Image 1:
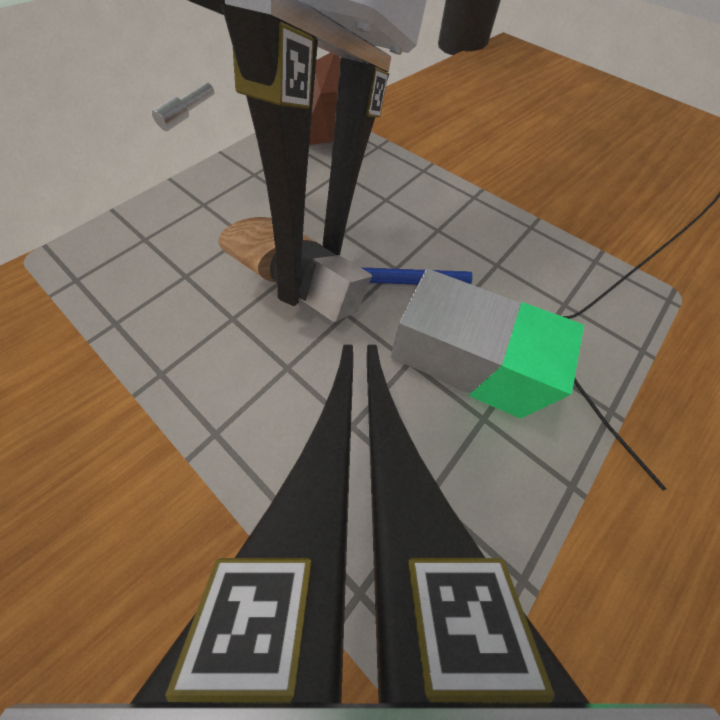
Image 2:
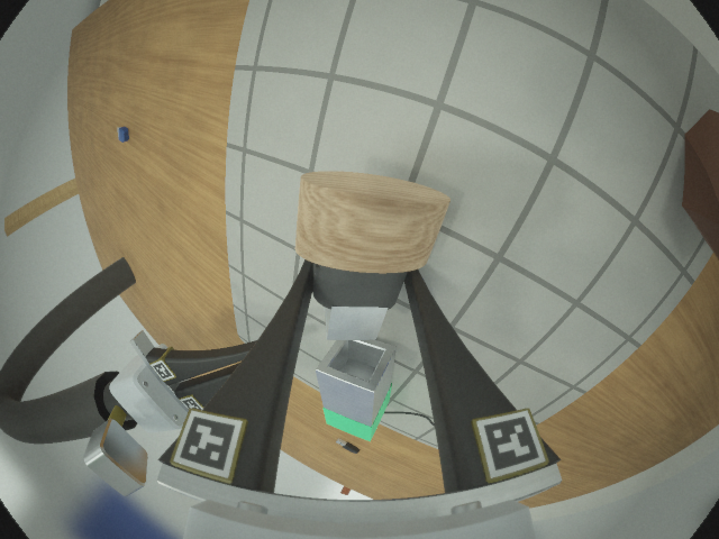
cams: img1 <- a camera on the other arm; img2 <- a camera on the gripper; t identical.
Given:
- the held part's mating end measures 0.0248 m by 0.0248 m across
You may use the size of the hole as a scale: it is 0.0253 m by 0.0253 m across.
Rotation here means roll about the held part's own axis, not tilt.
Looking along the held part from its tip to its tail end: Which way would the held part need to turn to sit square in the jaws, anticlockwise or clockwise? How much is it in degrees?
9° anticlockwise
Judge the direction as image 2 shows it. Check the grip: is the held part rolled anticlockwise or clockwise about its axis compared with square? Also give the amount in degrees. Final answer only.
9° anticlockwise
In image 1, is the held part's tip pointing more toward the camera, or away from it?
Toward
